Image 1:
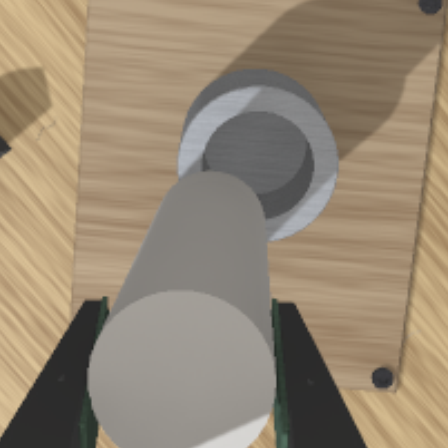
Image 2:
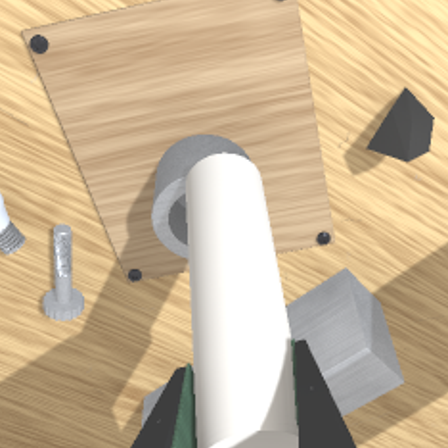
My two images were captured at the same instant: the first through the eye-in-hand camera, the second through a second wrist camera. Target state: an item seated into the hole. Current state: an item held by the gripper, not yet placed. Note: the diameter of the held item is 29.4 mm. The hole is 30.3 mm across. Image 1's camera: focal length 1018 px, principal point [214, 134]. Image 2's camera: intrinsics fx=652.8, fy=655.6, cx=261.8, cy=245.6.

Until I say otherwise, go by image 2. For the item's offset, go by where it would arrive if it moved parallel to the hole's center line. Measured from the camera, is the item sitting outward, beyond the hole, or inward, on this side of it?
Inward
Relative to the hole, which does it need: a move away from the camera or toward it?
away
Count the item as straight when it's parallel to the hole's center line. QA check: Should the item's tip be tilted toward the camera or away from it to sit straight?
The tip should be tilted 5° away from the camera.
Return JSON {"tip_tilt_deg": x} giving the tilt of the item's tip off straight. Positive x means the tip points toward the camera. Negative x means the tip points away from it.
{"tip_tilt_deg": 5}
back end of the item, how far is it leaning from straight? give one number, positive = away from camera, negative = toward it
+5°
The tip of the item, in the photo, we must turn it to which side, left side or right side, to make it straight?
right
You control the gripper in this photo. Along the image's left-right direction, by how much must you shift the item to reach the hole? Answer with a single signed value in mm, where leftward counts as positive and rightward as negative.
+7.3 mm
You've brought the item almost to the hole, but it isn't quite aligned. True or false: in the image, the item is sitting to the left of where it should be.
False
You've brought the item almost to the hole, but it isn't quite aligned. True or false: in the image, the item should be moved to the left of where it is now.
True
